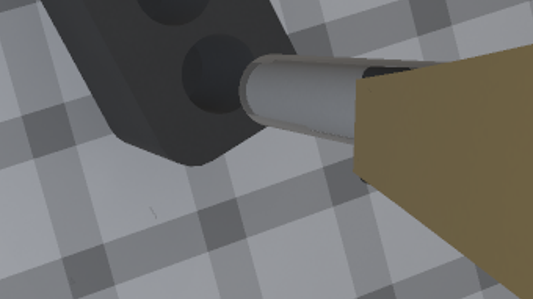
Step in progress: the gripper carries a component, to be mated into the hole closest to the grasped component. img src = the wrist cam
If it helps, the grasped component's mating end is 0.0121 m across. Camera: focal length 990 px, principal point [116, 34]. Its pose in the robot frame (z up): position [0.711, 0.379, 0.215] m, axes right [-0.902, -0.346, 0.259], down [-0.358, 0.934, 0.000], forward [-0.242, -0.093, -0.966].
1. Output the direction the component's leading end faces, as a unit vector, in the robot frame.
[0.00, 0.00, -1.00]
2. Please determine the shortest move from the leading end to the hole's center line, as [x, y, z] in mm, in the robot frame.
[0.6, -1.7, 0.0]
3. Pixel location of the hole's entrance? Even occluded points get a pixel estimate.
[219, 73]
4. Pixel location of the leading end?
[270, 89]
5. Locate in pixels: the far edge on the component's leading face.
[299, 93]
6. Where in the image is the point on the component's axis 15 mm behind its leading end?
[310, 95]
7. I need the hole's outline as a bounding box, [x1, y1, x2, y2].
[181, 33, 257, 113]
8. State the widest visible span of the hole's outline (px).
81 px
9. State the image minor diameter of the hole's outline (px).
75 px
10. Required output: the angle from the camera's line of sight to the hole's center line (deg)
21°
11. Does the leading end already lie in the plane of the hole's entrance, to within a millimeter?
no
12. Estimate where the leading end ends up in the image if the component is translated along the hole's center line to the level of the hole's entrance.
[219, 83]
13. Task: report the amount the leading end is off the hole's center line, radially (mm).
2 mm
